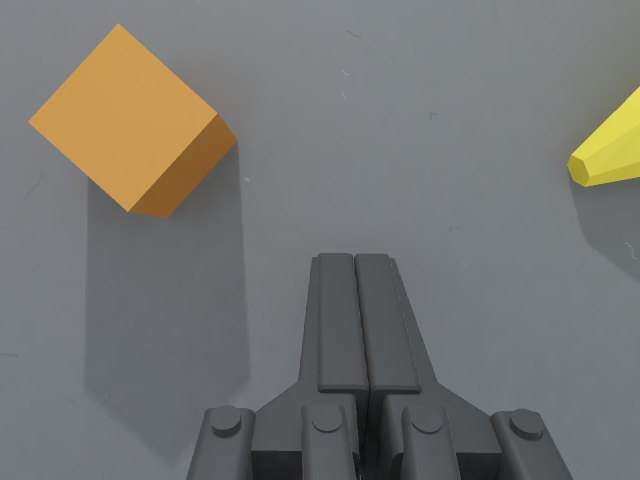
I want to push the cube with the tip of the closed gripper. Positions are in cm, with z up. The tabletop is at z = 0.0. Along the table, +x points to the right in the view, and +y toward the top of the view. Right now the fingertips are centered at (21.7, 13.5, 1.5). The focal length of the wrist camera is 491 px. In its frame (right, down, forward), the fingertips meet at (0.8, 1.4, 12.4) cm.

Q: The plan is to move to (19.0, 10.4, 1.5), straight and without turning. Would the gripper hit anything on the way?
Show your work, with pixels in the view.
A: Path of the gripper's tip: (350, 297) to (245, 422)
Height above the table: 1.5 cm to 1.5 cm
Nothing is in the way.
Answer: No

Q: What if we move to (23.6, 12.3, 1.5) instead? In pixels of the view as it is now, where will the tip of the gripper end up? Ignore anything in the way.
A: (428, 345)
